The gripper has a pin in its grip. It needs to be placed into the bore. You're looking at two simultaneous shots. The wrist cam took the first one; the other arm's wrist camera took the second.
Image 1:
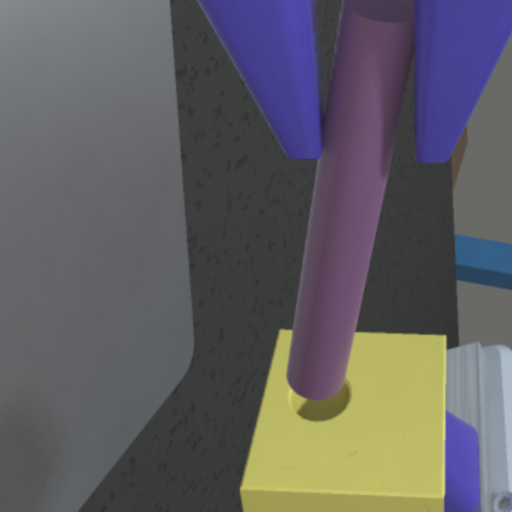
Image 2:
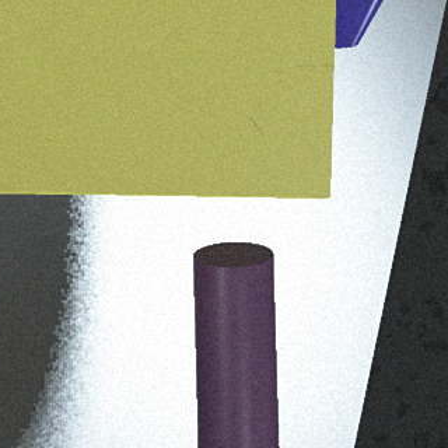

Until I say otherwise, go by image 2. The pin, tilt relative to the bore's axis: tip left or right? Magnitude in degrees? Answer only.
2° left

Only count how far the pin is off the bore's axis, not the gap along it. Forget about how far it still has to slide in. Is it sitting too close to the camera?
Yes

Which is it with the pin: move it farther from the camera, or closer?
Move it farther from the camera, 1.7 mm.

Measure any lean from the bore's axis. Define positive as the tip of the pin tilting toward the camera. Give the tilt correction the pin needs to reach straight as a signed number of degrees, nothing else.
10

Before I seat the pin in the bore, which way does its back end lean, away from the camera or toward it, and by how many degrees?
Toward the camera, by 10 degrees.
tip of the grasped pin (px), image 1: (316, 374)
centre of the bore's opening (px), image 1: (320, 394)
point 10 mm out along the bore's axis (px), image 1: (316, 343)
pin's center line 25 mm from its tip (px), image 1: (342, 224)
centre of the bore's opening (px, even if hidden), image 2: (151, 112)
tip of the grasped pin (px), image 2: (233, 253)
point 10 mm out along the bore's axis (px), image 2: (152, 218)
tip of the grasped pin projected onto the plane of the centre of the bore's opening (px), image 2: (234, 118)
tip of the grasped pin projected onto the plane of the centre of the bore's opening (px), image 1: (321, 441)
